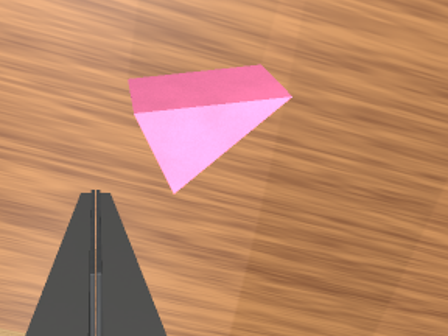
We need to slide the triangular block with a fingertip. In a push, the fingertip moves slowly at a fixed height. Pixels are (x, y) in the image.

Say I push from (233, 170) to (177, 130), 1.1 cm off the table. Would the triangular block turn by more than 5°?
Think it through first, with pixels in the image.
In the image, it goes mostly left.
The center of mass is at (190, 116). Projected to the push's height, it's at (187, 108).
The push's line passes below the center of mass.
Pushing left, below the center of mass, turns it clockwise.
Answer: Yes
